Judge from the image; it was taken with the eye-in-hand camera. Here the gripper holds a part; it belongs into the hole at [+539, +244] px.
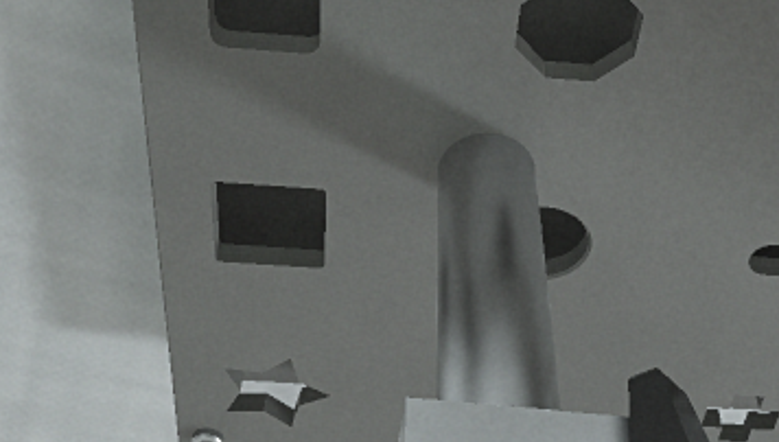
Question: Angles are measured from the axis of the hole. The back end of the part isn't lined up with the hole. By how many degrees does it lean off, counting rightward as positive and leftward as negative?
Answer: +2°
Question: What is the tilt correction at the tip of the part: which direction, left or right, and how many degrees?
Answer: Right, 2°
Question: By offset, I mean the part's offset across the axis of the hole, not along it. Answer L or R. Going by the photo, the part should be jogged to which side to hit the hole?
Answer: R
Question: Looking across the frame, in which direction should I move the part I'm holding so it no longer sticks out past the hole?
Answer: To the right.
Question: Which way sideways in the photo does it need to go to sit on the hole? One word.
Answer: right
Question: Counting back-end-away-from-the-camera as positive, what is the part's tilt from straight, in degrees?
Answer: -5 degrees
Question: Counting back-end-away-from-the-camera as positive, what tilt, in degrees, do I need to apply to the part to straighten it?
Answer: 5 degrees
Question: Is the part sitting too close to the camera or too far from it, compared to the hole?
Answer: Too close
